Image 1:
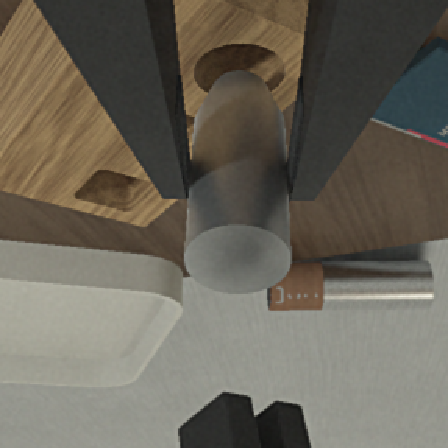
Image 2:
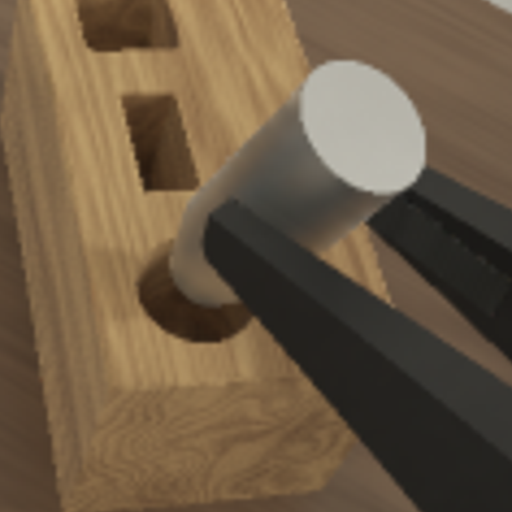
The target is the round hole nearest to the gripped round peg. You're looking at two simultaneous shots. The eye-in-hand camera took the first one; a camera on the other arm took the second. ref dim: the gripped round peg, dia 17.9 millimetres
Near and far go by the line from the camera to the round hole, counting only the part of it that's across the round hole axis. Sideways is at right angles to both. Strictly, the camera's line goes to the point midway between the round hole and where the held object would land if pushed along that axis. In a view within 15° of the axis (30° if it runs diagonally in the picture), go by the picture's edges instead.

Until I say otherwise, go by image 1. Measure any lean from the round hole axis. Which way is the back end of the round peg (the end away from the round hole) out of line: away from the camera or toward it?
Toward it

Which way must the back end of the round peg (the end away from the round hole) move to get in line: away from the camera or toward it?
Away from the camera

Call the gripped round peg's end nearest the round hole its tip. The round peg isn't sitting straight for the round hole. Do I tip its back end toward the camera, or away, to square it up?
Away

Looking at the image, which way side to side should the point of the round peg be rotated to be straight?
Left
